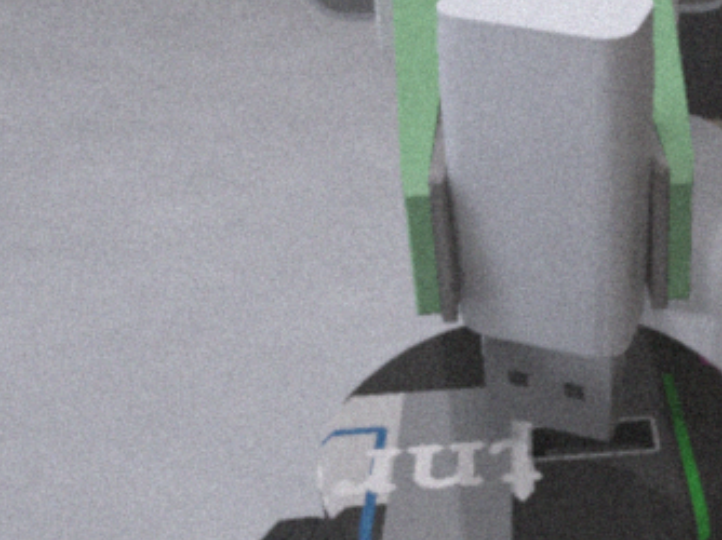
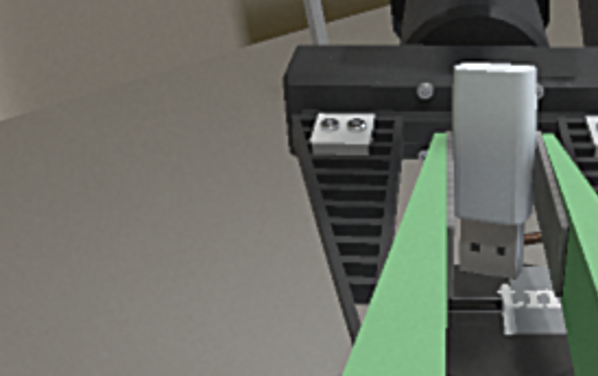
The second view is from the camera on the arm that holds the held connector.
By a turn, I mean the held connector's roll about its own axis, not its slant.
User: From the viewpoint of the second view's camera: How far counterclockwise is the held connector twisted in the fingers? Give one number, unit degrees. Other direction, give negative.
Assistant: -22

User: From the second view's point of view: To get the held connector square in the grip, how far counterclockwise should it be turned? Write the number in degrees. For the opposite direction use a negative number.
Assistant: 22

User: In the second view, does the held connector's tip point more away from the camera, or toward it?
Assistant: away
